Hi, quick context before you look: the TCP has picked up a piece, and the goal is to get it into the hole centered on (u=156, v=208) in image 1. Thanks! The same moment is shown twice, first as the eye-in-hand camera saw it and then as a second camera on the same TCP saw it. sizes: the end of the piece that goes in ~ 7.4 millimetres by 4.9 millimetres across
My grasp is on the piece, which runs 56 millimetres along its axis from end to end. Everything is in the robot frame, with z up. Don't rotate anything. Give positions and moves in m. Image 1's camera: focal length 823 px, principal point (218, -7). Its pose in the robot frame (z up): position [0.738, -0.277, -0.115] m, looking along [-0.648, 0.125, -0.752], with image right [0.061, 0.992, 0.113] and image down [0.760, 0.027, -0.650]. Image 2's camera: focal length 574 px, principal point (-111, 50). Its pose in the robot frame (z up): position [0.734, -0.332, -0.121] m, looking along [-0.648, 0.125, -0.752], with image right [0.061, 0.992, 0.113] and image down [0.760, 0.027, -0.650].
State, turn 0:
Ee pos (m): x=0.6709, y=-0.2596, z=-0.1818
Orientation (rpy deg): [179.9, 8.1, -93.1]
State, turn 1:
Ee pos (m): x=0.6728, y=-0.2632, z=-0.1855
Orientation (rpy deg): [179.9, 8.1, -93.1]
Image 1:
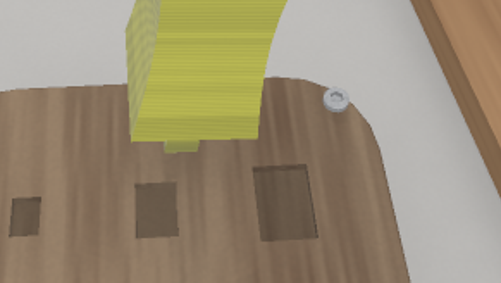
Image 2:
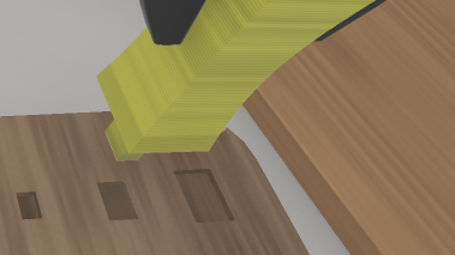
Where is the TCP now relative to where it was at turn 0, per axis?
x=0.0019, y=-0.0036, z=-0.0037
